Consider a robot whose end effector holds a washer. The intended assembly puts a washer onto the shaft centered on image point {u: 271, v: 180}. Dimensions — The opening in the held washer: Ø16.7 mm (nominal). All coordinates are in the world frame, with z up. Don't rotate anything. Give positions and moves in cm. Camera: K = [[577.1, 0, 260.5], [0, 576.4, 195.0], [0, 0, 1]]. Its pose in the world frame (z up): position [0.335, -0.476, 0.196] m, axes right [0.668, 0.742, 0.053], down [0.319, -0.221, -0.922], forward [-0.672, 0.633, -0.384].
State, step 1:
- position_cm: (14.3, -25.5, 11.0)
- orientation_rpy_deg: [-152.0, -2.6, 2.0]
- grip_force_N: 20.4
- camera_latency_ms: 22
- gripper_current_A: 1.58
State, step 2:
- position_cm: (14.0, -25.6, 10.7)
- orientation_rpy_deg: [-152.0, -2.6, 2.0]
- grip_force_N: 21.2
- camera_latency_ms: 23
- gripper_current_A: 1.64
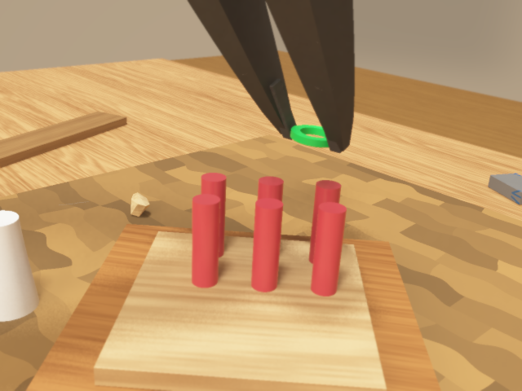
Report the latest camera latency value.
23 ms

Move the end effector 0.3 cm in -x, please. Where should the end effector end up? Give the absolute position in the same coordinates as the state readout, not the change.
(13.7, -25.6, 10.7)

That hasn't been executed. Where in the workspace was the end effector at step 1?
(14.3, -25.5, 11.0)
